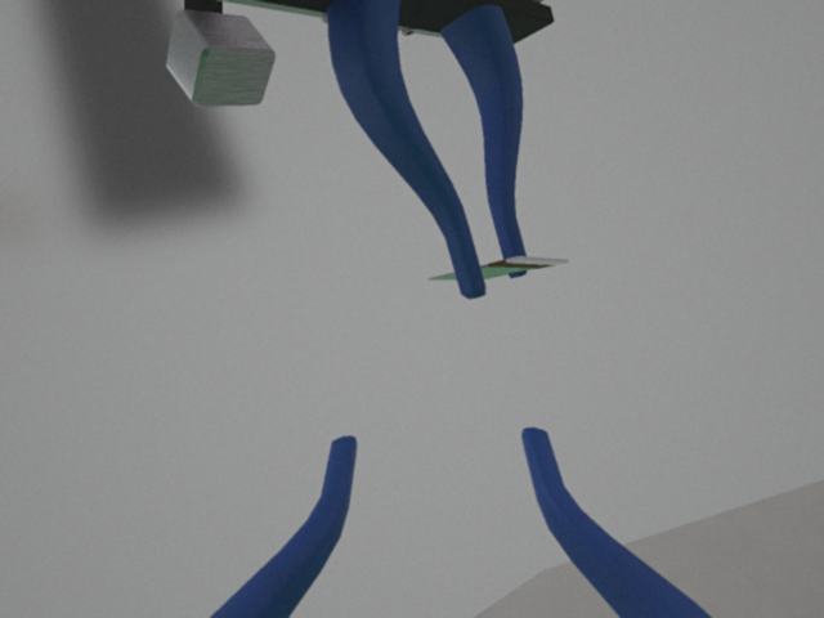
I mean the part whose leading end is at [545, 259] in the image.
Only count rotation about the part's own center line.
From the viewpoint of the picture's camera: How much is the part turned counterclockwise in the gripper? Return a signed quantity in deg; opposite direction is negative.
-15.3
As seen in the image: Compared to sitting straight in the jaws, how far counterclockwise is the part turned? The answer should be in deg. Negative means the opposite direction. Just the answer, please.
-15.3
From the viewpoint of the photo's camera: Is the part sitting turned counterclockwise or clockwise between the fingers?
Clockwise
